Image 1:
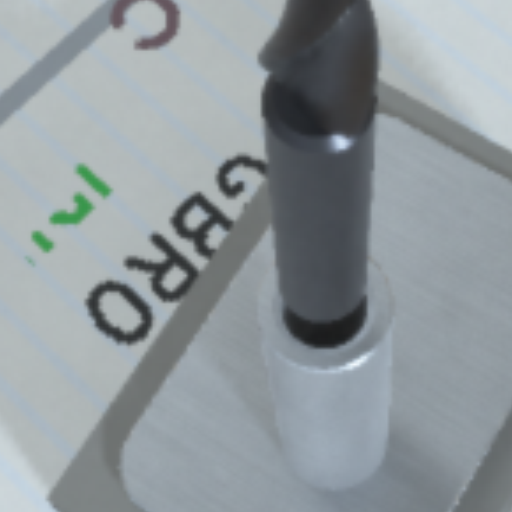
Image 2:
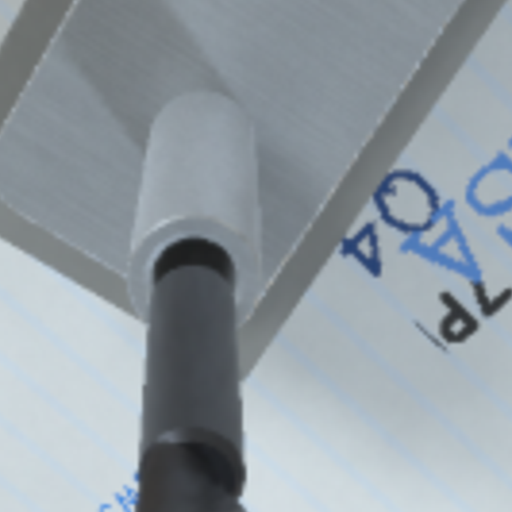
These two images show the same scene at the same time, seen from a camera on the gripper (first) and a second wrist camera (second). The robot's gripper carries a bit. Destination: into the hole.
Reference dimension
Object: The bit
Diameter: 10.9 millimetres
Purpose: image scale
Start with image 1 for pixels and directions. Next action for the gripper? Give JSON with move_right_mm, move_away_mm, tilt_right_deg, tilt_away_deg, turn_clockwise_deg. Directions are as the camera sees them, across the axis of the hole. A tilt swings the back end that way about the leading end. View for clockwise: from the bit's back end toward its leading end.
{"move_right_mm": 0.0, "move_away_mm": 0.1, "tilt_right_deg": -1, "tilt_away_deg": 0, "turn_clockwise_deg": 0}
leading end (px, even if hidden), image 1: [322, 281]
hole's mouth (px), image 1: [324, 304]
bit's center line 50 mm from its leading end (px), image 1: [319, 102]
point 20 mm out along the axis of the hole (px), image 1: [320, 248]
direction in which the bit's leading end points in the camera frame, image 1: [0.00, 0.43, 0.90]
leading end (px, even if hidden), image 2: [192, 304]
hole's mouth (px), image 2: [194, 281]
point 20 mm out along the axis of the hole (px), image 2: [190, 336]
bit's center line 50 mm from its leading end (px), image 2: [191, 474]
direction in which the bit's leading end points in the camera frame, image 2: [0.01, -0.48, 0.88]
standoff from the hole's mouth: 8.7 mm
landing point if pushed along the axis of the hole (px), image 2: [193, 281]
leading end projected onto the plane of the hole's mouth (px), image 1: [324, 304]
